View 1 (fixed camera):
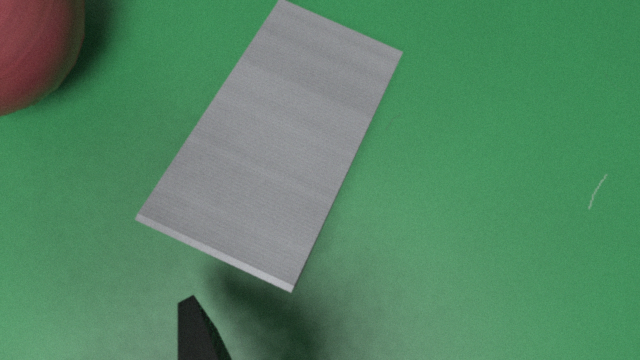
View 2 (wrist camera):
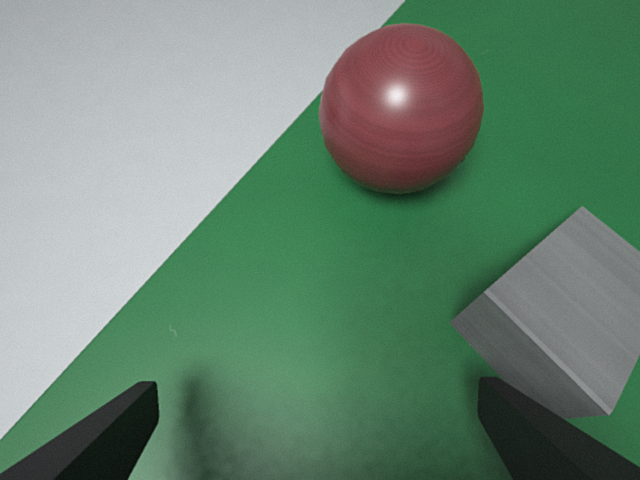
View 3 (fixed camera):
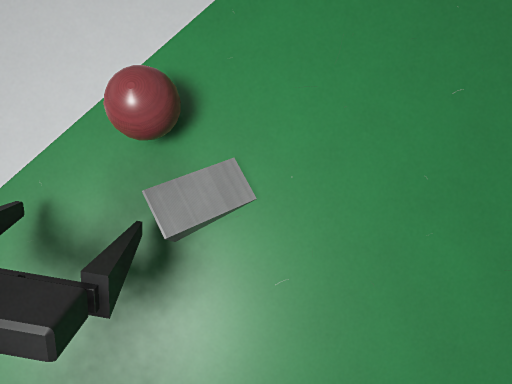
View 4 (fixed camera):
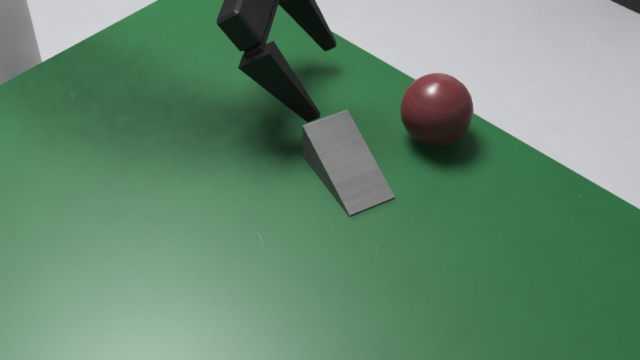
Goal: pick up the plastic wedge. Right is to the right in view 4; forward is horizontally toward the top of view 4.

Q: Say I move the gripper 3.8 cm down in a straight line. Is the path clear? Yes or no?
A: No
